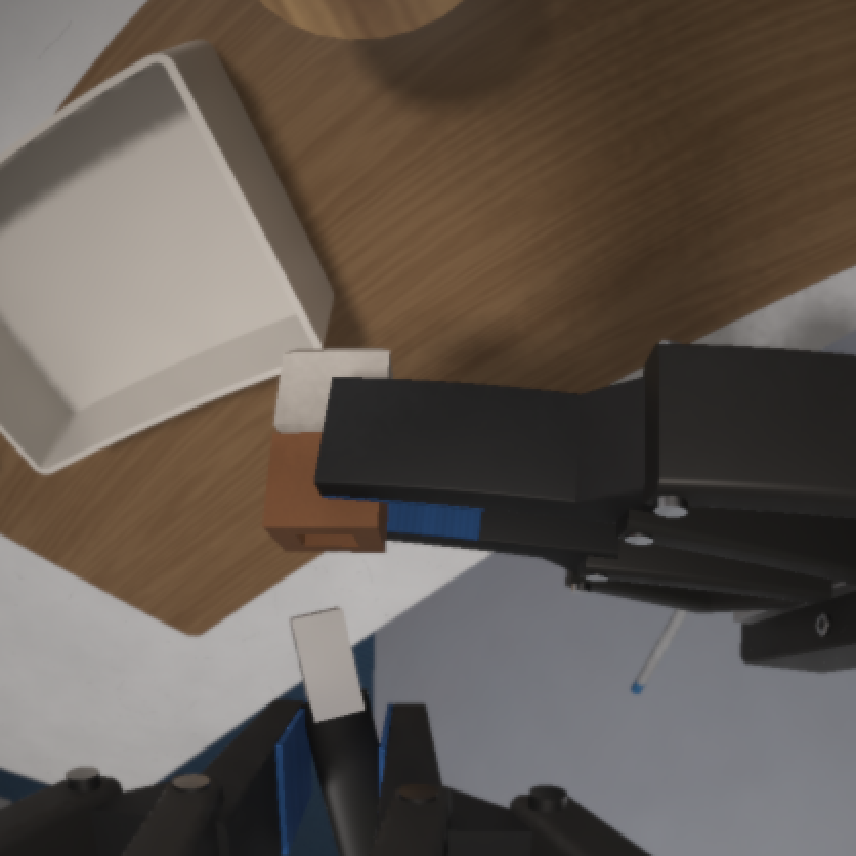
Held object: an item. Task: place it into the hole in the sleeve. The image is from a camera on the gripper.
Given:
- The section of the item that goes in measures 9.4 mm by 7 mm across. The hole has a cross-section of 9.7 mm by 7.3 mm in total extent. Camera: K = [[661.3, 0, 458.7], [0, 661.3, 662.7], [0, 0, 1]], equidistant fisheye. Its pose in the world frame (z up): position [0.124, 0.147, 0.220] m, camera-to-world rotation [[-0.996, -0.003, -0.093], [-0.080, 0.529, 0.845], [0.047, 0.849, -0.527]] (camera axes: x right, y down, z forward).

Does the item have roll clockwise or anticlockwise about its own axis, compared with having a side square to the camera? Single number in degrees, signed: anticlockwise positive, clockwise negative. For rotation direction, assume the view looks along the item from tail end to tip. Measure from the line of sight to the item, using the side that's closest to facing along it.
-6

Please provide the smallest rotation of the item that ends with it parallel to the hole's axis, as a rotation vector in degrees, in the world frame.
[14, 12, -7]

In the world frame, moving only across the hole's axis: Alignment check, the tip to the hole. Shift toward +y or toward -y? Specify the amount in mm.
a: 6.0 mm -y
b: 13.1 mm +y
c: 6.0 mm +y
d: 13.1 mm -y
a

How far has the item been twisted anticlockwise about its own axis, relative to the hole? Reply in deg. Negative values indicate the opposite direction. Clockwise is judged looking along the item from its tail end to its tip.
-17

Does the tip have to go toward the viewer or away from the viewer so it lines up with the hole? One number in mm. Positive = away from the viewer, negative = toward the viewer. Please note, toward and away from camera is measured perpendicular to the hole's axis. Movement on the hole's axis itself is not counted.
-7.0

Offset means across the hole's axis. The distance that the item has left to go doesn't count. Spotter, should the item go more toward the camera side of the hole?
Yes

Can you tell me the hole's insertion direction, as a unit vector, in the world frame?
[-0.03, -0.46, -0.89]

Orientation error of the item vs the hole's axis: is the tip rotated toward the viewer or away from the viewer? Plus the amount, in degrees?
toward, 13 degrees

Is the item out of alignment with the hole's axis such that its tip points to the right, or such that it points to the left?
left

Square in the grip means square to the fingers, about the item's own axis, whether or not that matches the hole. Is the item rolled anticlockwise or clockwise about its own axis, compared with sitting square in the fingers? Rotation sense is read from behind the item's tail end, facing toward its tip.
clockwise
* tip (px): [314, 613]
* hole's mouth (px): [327, 540]
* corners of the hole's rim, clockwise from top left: [296, 534], [352, 535], [357, 546], [304, 545]
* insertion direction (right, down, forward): [0.03, -1.00, 0.08]
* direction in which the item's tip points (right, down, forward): [-0.18, -0.97, -0.18]
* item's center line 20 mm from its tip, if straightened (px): [310, 724]
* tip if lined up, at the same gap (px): [323, 607]
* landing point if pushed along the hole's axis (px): [319, 549]
